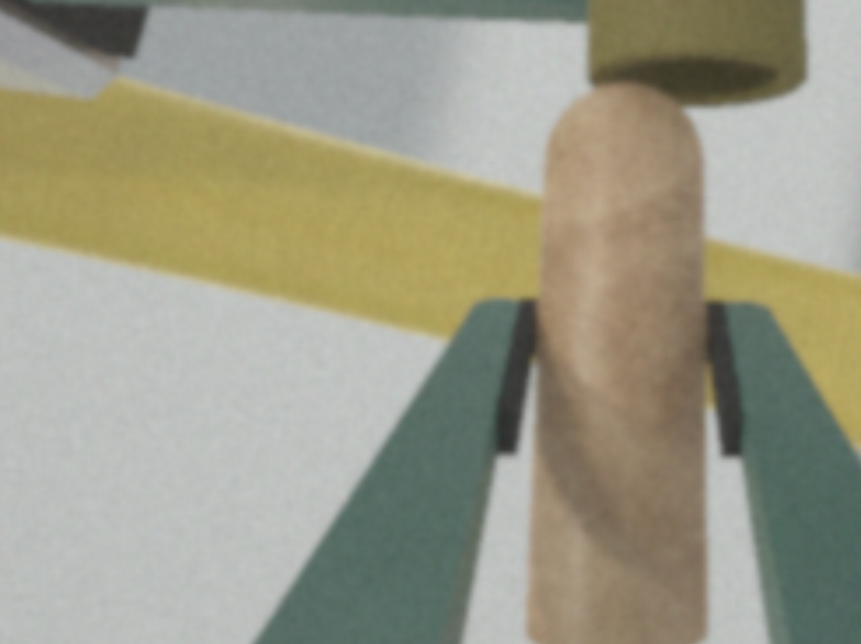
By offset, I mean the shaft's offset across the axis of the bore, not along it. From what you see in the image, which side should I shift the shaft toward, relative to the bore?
The right
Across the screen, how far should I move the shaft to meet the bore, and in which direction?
7.3 mm to the right
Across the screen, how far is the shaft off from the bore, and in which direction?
7.3 mm to the left
